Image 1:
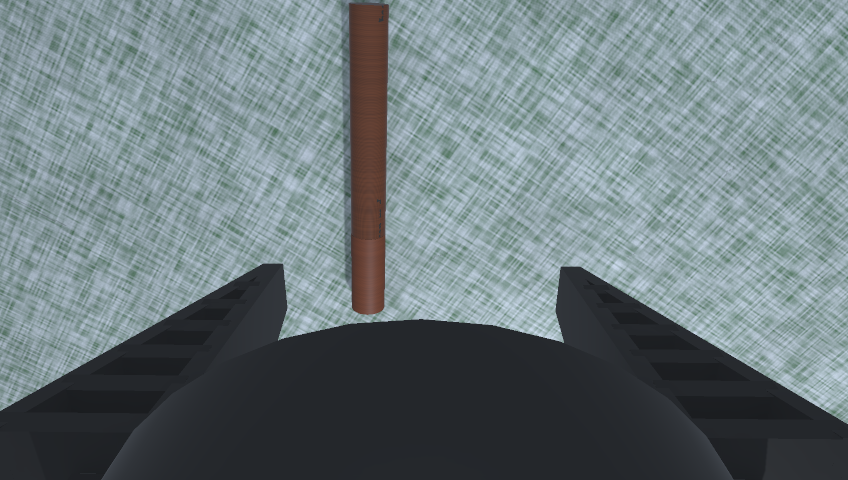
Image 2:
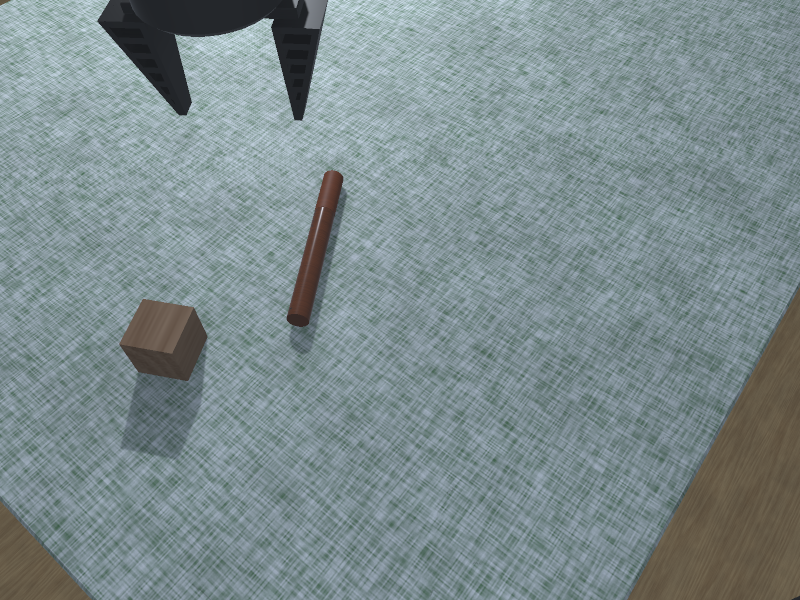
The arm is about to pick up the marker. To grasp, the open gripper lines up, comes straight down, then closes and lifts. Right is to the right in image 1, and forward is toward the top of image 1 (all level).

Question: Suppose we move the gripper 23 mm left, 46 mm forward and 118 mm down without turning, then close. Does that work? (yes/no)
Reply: no

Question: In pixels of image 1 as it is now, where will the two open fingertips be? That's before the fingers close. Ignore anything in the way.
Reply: [278, 27] and [444, 29]

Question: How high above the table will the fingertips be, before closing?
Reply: 25 mm

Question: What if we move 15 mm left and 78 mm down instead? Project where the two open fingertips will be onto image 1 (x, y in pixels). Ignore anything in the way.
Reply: [289, 177] and [469, 179]

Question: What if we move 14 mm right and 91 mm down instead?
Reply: [375, 165] and [545, 167]

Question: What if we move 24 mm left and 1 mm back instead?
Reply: [180, 288] and [452, 291]

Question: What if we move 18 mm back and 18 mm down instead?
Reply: [305, 312] and [538, 315]

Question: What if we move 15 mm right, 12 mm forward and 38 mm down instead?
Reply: [364, 182] and [588, 185]

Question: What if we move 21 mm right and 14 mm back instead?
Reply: [377, 338] and [639, 341]

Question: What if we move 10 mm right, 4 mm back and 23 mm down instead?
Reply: [344, 257] and [577, 259]

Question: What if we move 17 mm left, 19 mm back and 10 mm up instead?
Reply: [209, 379] and [484, 381]
